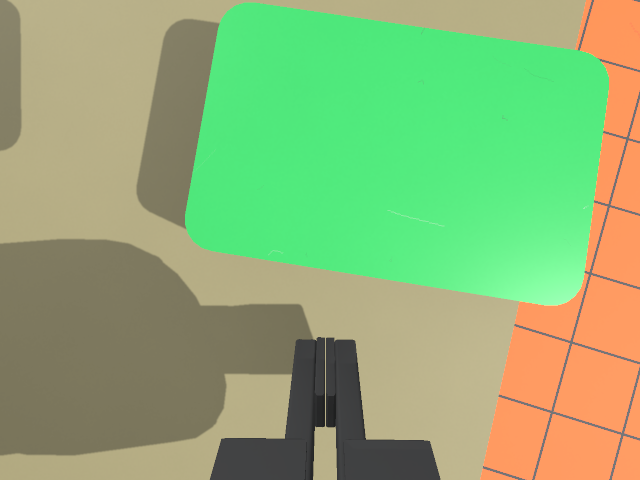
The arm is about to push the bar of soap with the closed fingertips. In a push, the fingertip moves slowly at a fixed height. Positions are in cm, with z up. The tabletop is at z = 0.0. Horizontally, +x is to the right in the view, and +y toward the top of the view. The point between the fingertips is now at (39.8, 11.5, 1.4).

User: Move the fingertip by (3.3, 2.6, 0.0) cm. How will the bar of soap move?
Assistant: It slides, and turns counterclockwise by about 15° (seen from above).

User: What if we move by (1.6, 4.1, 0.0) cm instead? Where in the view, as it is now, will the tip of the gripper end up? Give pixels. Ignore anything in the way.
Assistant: (386, 195)
